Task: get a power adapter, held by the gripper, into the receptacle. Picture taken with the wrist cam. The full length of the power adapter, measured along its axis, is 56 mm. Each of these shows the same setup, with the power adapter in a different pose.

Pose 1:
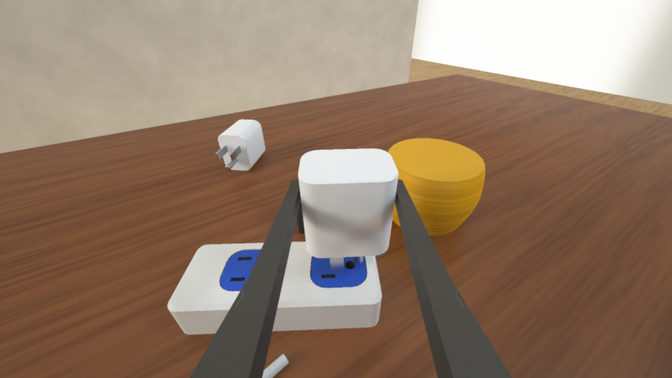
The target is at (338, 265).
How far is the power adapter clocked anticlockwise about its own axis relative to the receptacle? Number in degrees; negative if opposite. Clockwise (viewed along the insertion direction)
1
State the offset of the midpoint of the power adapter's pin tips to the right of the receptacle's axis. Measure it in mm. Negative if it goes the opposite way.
4.1
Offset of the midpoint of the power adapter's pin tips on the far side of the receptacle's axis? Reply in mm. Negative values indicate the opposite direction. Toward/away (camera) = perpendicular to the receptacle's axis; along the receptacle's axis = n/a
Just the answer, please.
1.4
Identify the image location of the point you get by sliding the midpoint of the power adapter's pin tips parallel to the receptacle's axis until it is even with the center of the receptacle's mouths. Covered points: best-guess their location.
(346, 263)

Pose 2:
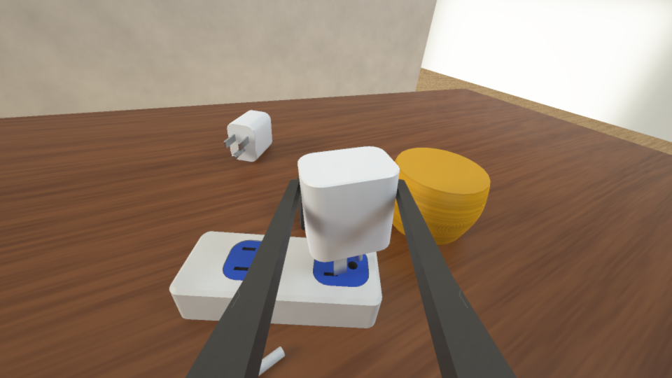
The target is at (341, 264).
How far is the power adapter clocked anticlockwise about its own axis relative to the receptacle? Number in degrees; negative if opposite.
16
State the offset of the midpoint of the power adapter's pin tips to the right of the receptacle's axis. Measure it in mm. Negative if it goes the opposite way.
2.5
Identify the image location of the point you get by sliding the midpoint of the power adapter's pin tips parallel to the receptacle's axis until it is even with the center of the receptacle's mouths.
(346, 264)

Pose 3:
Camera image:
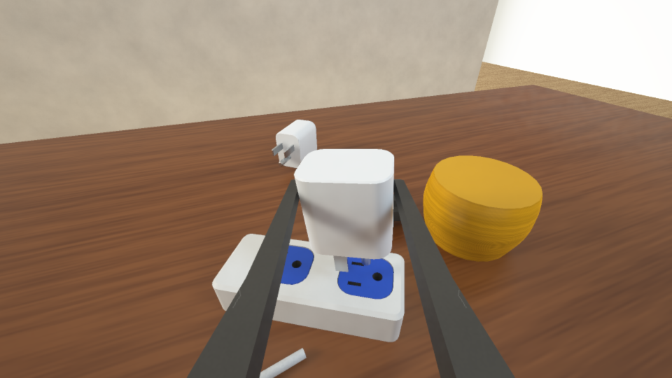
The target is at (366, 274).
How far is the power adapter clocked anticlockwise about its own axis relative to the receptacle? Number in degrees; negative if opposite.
0
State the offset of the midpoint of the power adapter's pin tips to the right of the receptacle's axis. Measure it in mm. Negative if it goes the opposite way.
-6.1
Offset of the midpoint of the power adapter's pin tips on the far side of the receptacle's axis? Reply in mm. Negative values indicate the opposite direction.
1.5
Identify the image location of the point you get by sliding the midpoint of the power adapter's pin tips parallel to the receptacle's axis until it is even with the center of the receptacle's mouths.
(354, 271)

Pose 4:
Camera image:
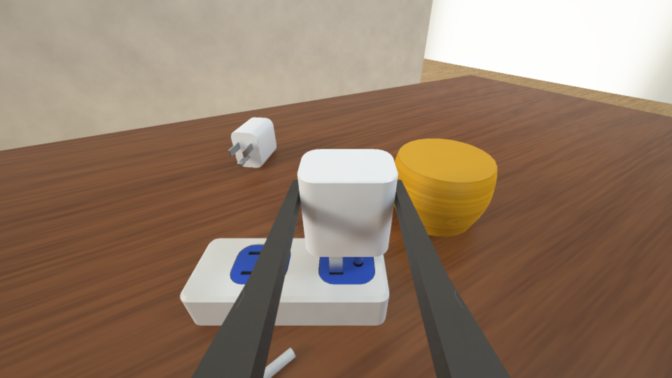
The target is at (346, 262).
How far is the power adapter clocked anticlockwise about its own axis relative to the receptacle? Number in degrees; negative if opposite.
0
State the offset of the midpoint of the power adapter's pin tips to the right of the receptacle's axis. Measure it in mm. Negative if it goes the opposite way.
0.0
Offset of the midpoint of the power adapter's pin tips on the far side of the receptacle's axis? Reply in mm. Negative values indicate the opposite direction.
0.0
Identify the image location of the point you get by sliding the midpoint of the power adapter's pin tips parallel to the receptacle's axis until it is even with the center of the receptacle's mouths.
(346, 262)

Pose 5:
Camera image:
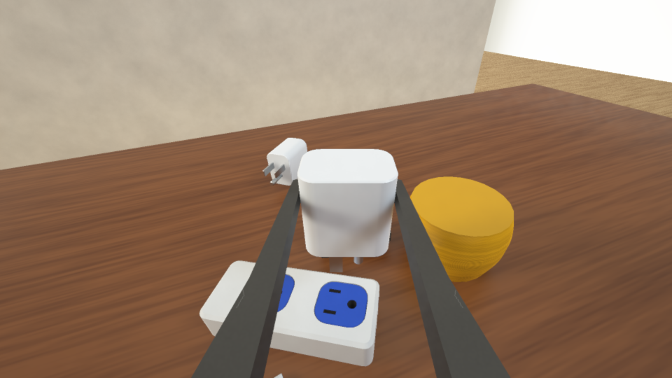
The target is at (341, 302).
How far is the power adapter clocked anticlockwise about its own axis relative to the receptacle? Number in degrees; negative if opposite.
11
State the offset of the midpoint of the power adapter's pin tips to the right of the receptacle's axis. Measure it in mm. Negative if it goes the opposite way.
4.3
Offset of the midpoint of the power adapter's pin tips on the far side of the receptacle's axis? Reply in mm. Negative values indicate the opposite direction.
5.6
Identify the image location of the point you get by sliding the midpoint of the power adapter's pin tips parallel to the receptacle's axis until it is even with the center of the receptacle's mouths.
(348, 292)

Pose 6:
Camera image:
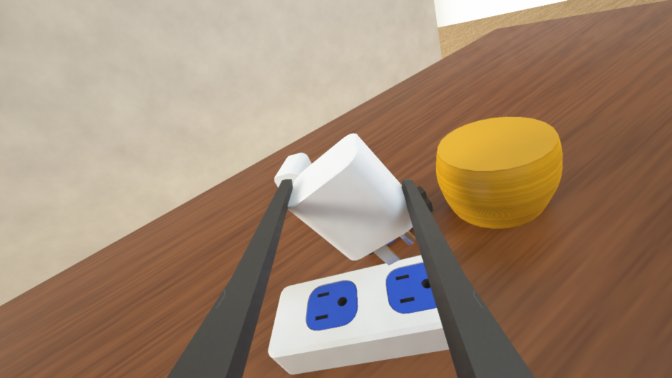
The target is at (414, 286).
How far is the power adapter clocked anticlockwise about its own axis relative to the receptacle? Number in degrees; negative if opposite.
0
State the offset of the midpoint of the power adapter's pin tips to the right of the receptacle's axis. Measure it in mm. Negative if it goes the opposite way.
-0.2
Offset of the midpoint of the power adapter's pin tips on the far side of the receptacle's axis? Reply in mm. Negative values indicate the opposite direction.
10.0
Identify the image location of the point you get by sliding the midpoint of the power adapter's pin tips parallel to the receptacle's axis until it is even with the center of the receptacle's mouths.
(409, 269)

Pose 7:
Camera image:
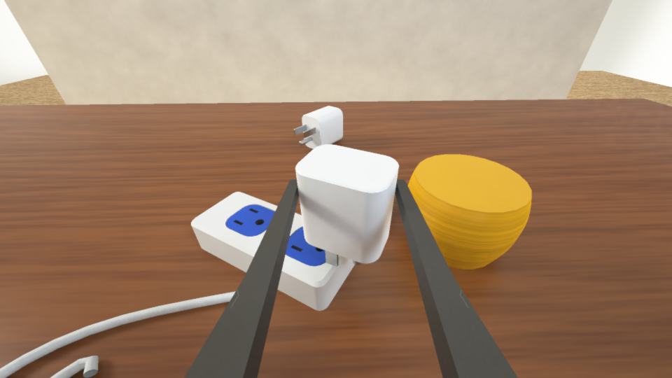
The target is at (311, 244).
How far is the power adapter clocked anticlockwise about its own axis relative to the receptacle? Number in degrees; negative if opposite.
5
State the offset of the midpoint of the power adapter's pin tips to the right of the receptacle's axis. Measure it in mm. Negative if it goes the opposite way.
18.3
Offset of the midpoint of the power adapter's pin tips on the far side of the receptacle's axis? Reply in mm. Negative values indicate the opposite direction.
-11.9
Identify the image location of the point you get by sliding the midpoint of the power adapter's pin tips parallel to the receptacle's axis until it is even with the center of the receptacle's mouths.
(346, 258)

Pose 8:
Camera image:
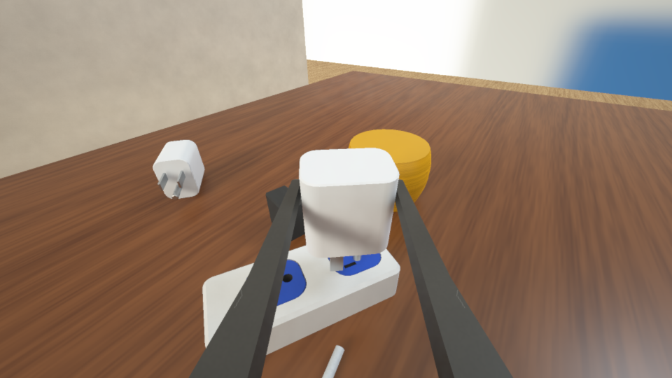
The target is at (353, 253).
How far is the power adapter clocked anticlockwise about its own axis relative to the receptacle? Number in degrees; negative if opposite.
-19
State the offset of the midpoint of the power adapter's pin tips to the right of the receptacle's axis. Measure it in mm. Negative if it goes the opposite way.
-4.1
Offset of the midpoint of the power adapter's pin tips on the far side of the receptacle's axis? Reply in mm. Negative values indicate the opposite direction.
-10.0
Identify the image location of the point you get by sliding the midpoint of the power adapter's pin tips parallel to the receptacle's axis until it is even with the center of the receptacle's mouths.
(345, 267)
